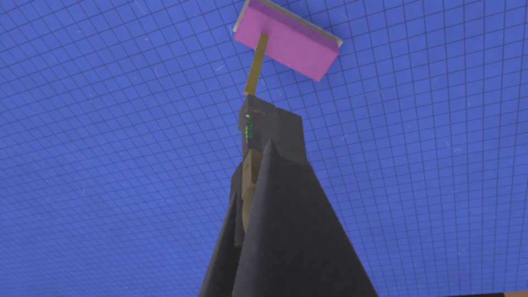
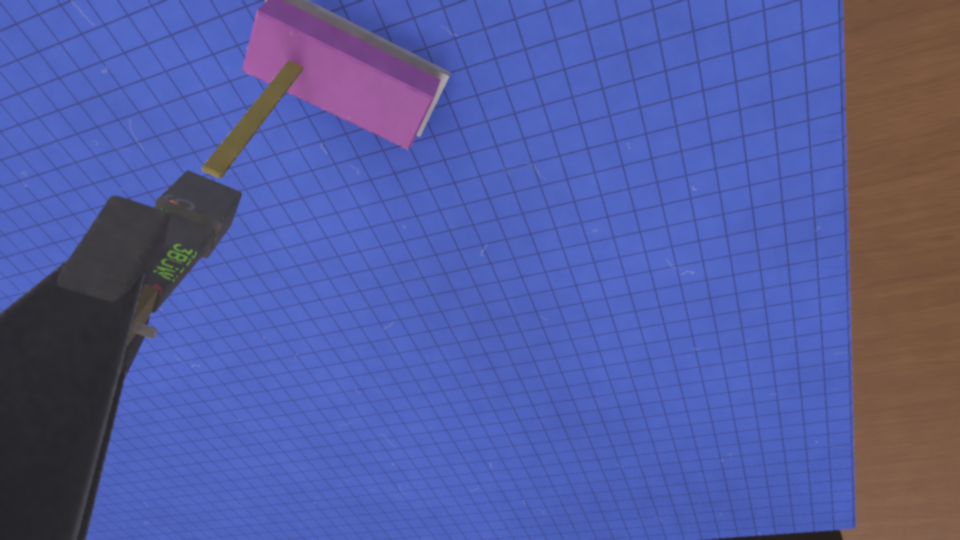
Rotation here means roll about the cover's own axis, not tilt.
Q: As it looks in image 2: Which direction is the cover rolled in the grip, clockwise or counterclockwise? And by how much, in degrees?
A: 0 deg
